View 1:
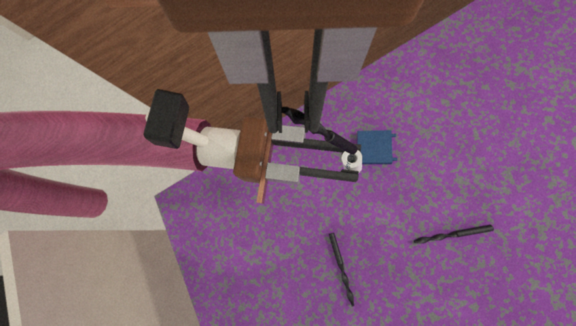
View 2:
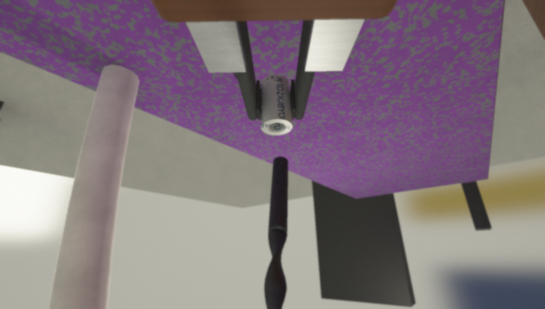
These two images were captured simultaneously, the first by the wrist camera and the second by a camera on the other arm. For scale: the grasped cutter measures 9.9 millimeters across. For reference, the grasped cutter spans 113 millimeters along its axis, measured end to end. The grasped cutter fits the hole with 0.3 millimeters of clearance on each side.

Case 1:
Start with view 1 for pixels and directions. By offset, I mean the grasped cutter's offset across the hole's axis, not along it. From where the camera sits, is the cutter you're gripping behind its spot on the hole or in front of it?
Behind
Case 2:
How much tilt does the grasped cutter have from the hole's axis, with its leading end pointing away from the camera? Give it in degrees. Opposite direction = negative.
1
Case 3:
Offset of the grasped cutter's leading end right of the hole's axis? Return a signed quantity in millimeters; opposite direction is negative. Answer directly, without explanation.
2
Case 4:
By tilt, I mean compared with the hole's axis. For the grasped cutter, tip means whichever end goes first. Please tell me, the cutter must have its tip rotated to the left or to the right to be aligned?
To the left.
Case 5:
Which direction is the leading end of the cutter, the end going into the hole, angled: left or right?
right
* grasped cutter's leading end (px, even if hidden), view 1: (353, 149)
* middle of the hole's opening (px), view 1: (351, 157)
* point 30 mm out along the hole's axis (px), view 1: (350, 149)
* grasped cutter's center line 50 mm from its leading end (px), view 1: (329, 136)
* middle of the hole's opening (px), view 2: (276, 127)
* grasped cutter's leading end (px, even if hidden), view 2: (280, 160)
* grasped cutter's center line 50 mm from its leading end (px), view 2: (277, 231)
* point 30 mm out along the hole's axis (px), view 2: (278, 168)
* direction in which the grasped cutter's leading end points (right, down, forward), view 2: [0.05, -0.70, 0.71]
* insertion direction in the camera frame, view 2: [-0.03, -0.91, 0.42]
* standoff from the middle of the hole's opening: 24 mm
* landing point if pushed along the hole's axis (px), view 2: (279, 129)
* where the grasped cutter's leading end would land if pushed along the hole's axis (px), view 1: (353, 156)
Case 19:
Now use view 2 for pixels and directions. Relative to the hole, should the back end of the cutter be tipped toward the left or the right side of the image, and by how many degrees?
Toward the right side, 4 degrees
